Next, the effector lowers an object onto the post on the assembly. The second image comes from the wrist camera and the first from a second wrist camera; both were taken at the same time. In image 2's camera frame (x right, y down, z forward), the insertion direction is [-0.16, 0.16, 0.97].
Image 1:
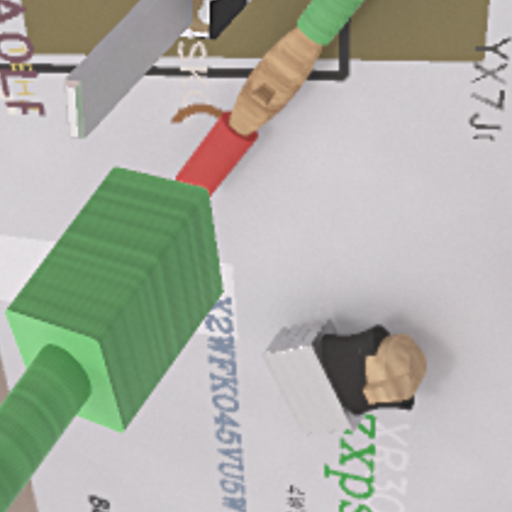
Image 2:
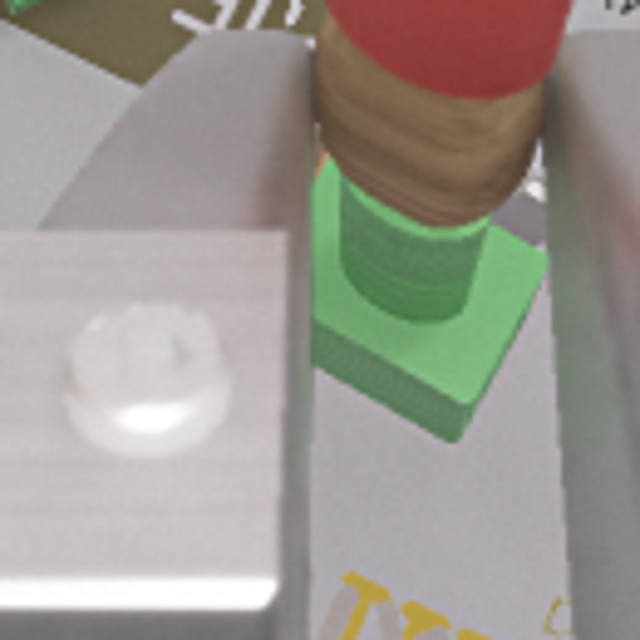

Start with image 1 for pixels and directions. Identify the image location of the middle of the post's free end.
(72,112)
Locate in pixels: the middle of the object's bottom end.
(170,230)
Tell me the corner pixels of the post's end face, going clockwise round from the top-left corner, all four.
(66,86), (74,88), (78,137), (69,135)
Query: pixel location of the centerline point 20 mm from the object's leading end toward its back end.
(72,364)
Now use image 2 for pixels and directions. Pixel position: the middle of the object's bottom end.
(396,325)
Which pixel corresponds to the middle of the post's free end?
(560,205)
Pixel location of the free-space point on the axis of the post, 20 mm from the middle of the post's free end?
(626,195)
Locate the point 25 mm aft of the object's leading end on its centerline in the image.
(405,260)
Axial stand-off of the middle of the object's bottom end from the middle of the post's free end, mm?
7.2 mm
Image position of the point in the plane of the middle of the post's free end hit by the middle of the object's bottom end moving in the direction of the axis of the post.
(380,324)
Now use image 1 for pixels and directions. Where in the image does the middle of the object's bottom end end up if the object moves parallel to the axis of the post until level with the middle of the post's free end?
(200,194)
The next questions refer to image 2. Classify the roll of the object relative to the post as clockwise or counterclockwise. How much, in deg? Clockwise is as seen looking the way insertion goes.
counterclockwise, 1°
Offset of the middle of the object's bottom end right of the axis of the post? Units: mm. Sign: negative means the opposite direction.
-15.2
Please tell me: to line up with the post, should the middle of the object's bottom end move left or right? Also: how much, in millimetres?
right, 15.2 mm
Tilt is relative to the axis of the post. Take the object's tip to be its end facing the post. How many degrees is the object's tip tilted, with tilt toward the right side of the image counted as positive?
9°
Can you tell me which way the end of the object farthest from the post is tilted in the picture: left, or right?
Left
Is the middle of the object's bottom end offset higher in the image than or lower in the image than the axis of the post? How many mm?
lower, 9.7 mm
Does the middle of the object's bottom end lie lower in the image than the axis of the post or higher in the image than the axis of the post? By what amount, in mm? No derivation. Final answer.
lower, 9.7 mm
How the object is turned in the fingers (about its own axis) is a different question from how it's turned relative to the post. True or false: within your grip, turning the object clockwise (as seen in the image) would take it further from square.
True
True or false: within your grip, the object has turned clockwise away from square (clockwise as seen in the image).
True
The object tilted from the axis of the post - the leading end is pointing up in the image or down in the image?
down
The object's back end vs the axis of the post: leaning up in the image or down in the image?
up
